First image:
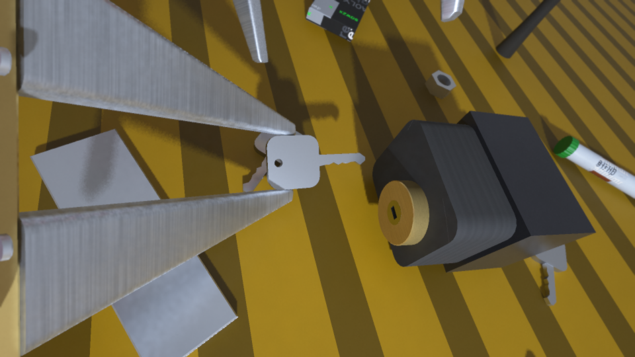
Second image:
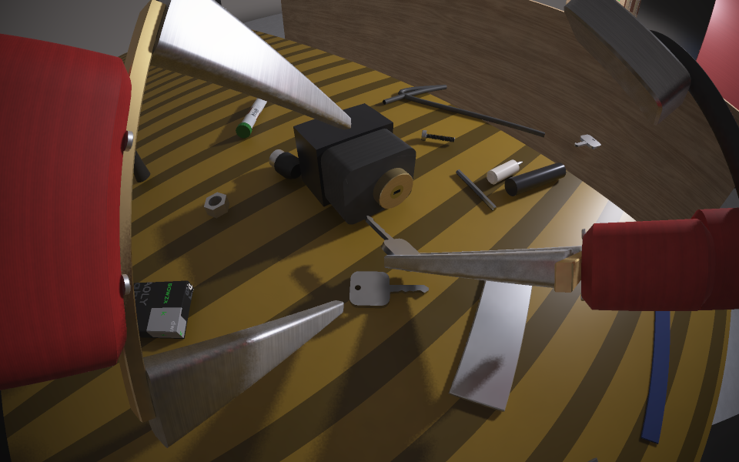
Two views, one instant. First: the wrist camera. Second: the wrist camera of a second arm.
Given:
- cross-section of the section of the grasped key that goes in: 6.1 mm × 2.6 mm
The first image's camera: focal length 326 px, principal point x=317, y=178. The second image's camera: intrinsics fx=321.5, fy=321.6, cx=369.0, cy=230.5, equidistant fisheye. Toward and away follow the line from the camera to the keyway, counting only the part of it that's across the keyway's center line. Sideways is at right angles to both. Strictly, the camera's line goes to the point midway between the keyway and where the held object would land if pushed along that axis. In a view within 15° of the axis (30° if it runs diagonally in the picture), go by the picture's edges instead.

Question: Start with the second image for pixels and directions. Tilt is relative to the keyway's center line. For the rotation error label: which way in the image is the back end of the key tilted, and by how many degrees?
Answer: Right, 2°
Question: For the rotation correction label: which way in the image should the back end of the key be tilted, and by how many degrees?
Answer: Left, 2°
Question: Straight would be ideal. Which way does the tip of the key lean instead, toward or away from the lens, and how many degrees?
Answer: Toward the lens, 4°
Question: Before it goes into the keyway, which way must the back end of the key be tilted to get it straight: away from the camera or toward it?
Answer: The back end must be tilted 4° toward the camera.
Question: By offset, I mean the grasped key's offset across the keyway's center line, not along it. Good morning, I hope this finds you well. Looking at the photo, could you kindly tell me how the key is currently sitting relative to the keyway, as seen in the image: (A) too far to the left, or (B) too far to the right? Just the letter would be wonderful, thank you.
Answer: A
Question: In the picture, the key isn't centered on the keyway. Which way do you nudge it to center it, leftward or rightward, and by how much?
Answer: Rightward, 28 mm
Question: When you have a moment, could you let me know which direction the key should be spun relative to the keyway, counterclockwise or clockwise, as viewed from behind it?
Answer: Counterclockwise
